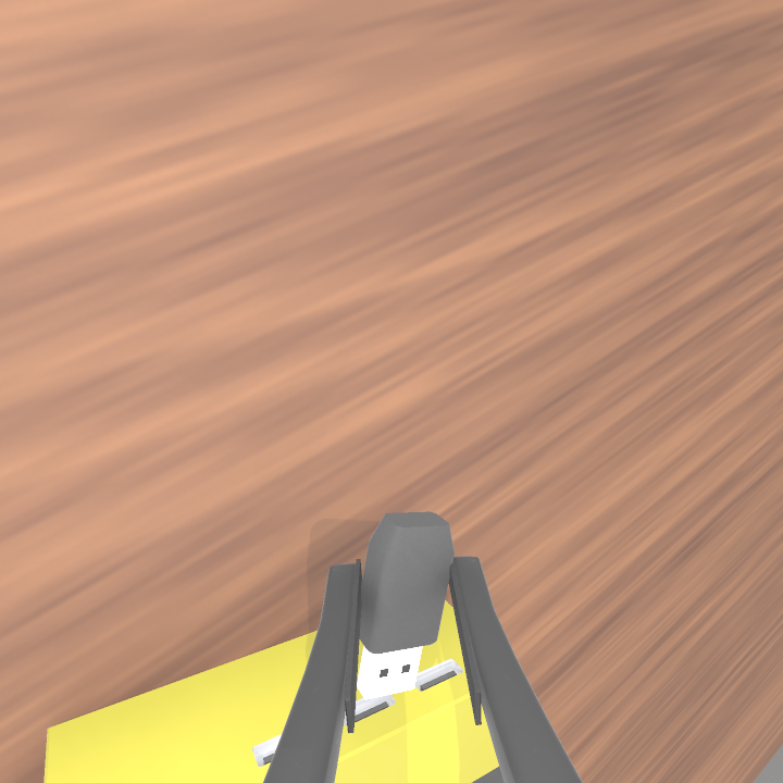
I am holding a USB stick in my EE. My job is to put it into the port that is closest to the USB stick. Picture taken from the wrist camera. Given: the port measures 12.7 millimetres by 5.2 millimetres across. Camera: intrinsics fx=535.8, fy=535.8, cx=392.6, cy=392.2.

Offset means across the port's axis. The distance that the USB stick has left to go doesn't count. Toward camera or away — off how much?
5 mm toward the camera.

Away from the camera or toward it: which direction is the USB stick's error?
Toward the camera.

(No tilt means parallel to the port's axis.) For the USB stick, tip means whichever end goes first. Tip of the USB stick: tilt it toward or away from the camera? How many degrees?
Away, 6°

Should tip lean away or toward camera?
away

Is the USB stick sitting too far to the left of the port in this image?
No

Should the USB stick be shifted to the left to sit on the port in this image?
Yes

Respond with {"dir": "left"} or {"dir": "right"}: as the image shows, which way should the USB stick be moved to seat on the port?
{"dir": "left"}

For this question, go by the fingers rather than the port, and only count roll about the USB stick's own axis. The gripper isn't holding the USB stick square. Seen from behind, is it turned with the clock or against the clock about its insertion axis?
It's turned against the clock.

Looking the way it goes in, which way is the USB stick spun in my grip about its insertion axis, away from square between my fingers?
Counterclockwise

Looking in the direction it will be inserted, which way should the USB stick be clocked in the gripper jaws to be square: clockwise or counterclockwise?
Clockwise

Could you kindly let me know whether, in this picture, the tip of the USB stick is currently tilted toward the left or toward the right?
The tip is tilted toward the left.

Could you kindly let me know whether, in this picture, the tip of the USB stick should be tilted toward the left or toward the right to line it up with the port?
The tip should be tilted toward the right.

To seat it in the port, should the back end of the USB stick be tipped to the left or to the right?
left
